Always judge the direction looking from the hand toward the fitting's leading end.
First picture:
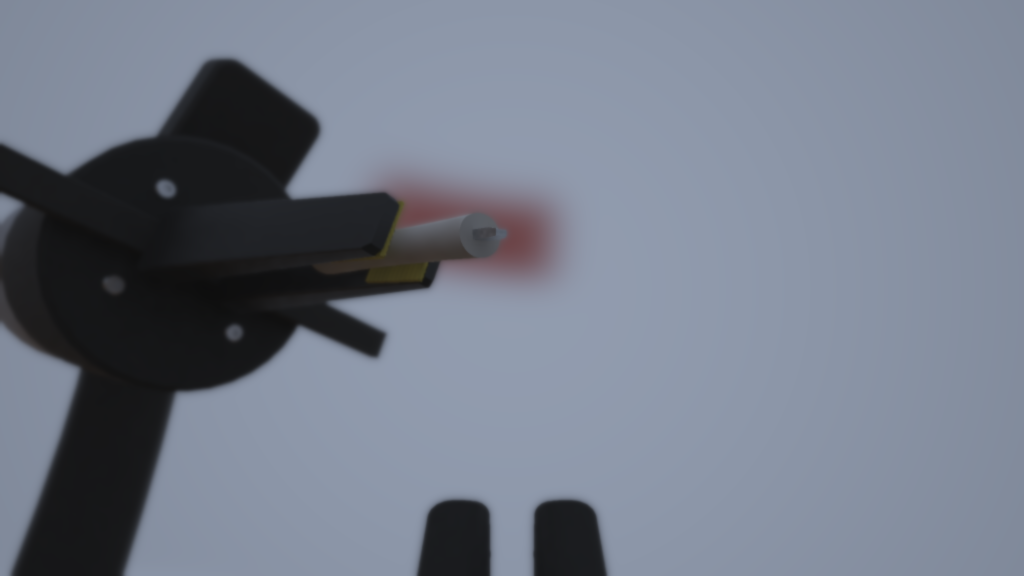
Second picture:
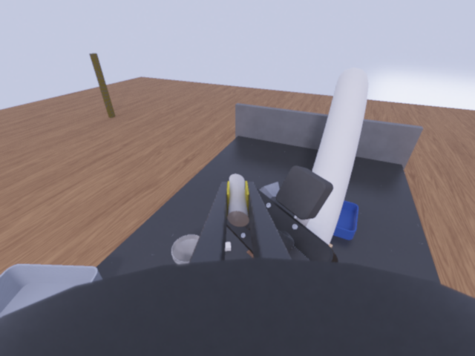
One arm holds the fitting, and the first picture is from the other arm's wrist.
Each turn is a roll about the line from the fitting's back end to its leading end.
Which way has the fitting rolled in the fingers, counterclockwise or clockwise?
Clockwise
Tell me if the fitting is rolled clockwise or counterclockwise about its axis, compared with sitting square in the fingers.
Clockwise
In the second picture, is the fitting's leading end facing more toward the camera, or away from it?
Away
